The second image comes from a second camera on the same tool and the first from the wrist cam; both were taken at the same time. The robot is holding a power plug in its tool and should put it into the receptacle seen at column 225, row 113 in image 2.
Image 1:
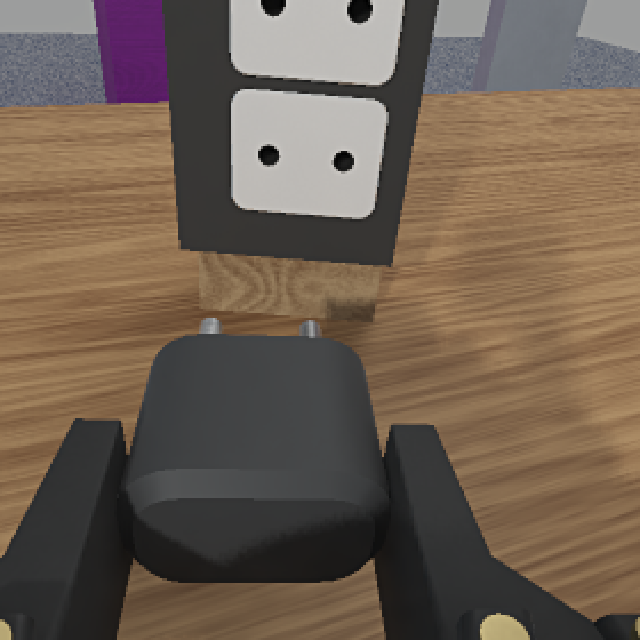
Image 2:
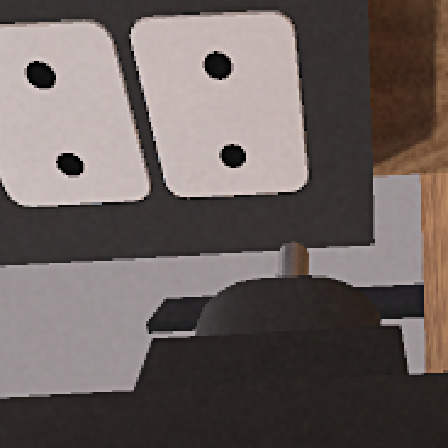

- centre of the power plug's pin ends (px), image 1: [260, 326]
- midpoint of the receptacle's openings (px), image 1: [306, 158]
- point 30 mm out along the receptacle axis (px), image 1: [300, 206]
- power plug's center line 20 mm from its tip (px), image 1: [259, 395]
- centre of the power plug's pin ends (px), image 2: [299, 308]
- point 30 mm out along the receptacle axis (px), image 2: [211, 194]
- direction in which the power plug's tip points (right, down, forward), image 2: [-0.05, -0.62, 0.79]
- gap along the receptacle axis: 54.5 mm
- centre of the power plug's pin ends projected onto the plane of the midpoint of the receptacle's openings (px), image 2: [302, 134]
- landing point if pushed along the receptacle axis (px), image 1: [281, 211]
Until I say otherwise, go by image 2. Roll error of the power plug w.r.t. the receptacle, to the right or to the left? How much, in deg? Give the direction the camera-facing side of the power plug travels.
0.0 degrees
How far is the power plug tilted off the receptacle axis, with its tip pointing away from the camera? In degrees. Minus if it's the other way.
4.9
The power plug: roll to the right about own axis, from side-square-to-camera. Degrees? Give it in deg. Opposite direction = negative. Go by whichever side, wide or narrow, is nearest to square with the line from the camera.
-6.6
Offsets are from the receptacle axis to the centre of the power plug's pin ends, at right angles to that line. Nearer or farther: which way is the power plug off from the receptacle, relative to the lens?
Farther
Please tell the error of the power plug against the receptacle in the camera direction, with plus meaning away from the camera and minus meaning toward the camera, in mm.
+2.5 mm
